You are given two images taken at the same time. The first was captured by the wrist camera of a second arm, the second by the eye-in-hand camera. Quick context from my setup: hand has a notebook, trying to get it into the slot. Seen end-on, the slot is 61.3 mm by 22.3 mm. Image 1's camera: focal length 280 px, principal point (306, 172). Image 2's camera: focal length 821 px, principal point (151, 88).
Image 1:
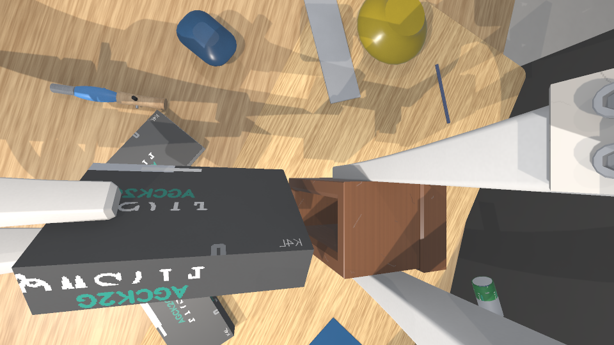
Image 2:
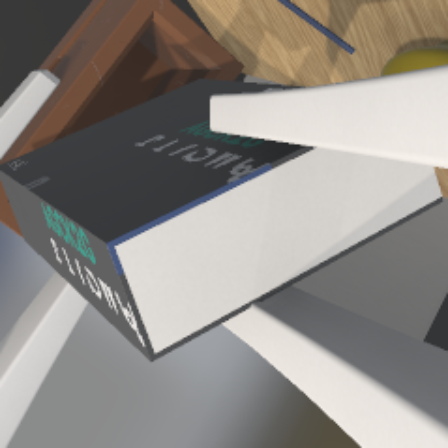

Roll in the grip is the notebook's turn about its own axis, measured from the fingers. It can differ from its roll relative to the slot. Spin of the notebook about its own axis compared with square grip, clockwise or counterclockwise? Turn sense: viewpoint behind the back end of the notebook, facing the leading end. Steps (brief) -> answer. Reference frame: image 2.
Across its leading end, its midline runs from (102, 120) to (128, 192)
Square in the fingers, that would run from (116, 117) to (114, 195)
So it's rolled about 22° counterclockwise
Final answer: Counterclockwise
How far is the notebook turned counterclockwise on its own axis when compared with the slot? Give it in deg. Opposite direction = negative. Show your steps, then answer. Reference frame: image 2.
Across its leading end, its midline runs from (102, 120) to (128, 192)
Matched to the slot, that would run from (86, 133) to (143, 179)
So it's rolled about 30° clockwise
Final answer: -30
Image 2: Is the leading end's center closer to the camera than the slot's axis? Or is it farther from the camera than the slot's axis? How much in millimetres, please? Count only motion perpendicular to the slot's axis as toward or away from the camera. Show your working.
Image 2: leading end at (115, 156), slot at (119, 132)
Image 1: leading end at (292, 219), slot at (309, 215)
Let g be the gap along the axis, d the offset away from image 2's camera, and s the offset downward in image 2
s ≈ 6.4 mm
In image 2 it looks 1.0 mm out along the axis: 0.31 g + 0.95 d - 0.04 s = 1.0
In image 1 it looks 8.1 mm out along the axis: 0.94 g + 0.05 d - 0.34 s = 8.1
Solving: g = 11.1 mm, d = -2.3 mm
Final answer: 2.3 mm closer
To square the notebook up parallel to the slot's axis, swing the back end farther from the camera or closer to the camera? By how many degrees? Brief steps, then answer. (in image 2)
Leading end at (115, 156)
50 mm back along its center line: (195, 186)
If it were straight, that would be at (187, 186)
The difference has a component of 8.1 px farther from the camera
At about 4.51 px/mm, that's 8.1 / 4.51 = 1.8 mm
Its back end leans asin(1.8 / 50) = 2° that way, so its leading end points closer to the camera
Final answer: 2° closer
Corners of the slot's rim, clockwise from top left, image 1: (291, 190), (335, 199), (335, 254), (291, 226)
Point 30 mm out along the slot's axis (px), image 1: (249, 219)
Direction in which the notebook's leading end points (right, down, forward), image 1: [0.95, 0.03, 0.32]
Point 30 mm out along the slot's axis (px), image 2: (156, 143)
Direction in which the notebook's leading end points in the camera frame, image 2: [-0.37, -0.04, 0.93]
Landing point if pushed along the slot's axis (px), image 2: (103, 151)
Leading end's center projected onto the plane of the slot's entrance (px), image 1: (314, 218)
